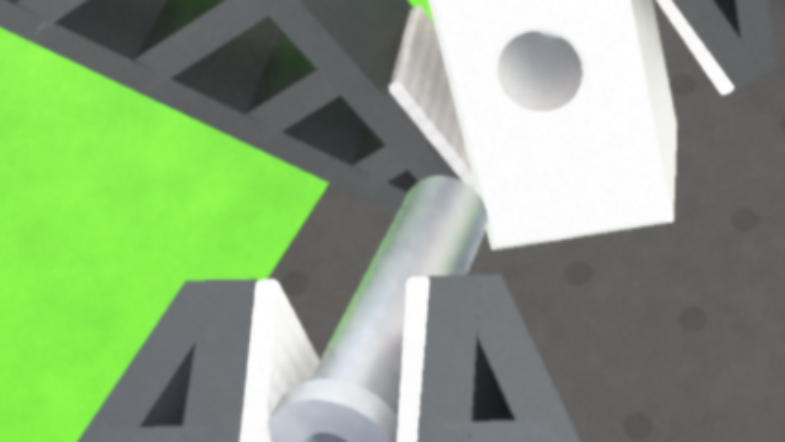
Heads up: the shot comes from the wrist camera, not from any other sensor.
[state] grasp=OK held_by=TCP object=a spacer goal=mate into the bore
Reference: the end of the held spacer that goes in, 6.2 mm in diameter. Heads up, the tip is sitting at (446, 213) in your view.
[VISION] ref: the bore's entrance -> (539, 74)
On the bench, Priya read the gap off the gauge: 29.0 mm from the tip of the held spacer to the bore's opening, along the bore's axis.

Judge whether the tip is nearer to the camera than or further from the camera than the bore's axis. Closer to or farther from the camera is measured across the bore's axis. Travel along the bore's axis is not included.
further

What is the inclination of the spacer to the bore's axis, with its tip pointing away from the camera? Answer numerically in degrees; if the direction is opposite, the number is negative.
-9

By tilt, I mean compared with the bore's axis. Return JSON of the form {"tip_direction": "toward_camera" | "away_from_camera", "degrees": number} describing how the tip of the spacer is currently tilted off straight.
{"tip_direction": "toward_camera", "degrees": 9}

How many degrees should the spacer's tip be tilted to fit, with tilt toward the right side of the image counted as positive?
-5°

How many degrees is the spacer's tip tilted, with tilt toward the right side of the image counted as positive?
5°
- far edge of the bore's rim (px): (527, 113)
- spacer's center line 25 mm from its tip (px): (345, 423)
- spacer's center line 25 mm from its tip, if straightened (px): (392, 384)
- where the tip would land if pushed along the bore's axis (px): (489, 76)
